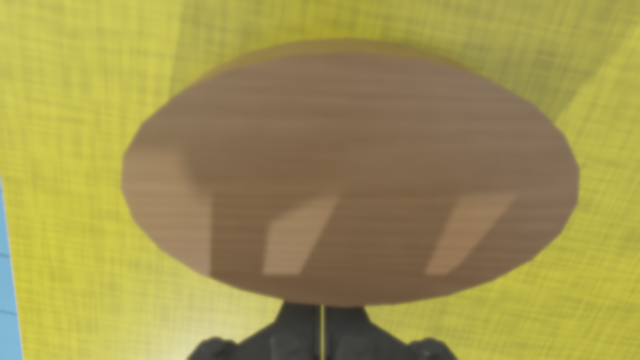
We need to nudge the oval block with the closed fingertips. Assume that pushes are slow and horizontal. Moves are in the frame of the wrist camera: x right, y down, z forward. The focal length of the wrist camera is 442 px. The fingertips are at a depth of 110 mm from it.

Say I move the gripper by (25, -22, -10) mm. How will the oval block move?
It slides, and turns counterclockwise by about 20° (seen from above).
